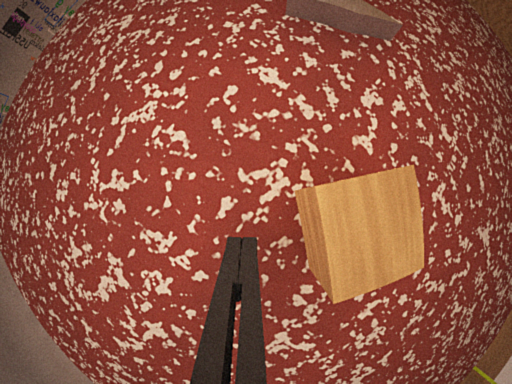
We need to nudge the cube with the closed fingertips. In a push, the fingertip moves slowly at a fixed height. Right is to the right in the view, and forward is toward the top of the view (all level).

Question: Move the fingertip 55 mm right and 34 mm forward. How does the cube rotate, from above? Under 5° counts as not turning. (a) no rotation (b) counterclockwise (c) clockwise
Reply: c

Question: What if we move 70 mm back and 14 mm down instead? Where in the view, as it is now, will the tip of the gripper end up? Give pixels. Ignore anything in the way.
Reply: (246, 333)

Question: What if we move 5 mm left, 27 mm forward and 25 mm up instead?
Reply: (227, 200)

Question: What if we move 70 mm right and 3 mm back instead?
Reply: (360, 248)

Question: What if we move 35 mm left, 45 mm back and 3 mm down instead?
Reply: (191, 309)

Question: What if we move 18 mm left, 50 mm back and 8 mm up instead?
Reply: (212, 328)

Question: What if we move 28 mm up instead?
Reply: (237, 263)

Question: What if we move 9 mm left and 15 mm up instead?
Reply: (222, 255)
